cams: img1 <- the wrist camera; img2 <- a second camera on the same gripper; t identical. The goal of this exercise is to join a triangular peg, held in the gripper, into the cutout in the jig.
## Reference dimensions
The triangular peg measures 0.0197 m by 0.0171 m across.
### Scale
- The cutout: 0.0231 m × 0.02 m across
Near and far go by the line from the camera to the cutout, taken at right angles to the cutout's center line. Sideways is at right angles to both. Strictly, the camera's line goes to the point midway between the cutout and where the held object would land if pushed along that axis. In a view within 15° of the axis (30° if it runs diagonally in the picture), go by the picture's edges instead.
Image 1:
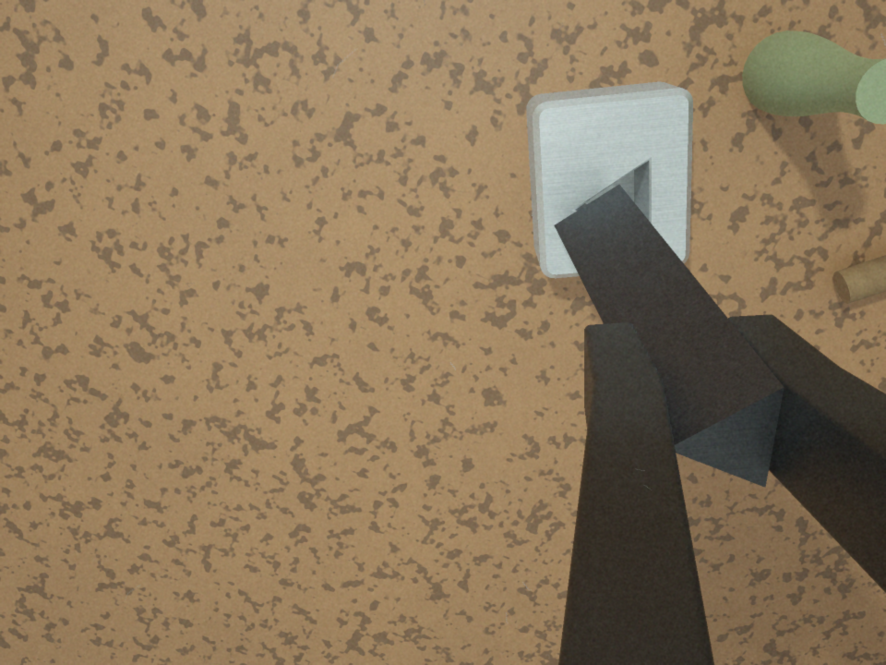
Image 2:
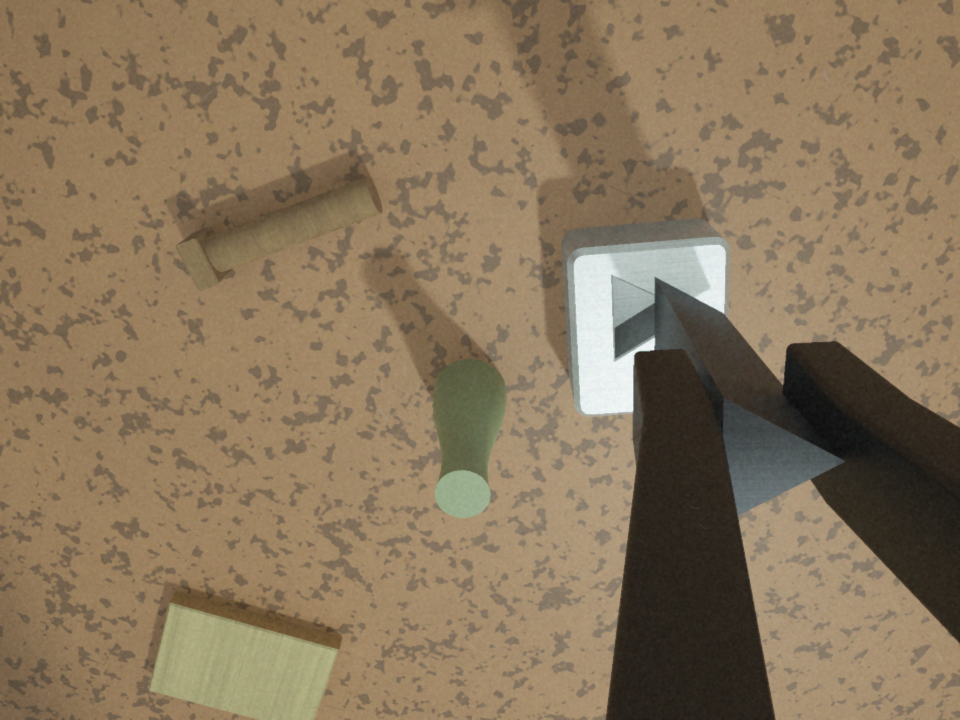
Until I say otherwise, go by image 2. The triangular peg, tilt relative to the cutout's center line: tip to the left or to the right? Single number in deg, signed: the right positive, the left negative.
0

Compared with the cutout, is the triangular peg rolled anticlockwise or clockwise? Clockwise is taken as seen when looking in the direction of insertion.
Clockwise

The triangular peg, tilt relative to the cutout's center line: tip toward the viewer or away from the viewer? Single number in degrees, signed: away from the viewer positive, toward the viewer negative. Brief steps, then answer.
Tip at (677, 313)
50 mm back along its center line: (710, 371)
If it were straight, that would be at (727, 400)
The difference has a component of 32.4 px toward the viewer
At about 4.51 px/mm, that's 32.4 / 4.51 = 7.2 mm
Its back end leans asin(7.2 / 50) = 8° that way, so its tip points away from the viewer
Answer: 8
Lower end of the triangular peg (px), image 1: (596, 221)
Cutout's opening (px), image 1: (624, 205)
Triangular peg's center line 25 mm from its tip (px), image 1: (621, 260)
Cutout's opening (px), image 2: (639, 317)
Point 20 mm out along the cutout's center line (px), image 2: (653, 346)
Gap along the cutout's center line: 5.5 mm
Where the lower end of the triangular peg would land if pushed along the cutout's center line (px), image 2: (672, 306)
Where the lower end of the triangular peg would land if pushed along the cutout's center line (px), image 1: (593, 216)
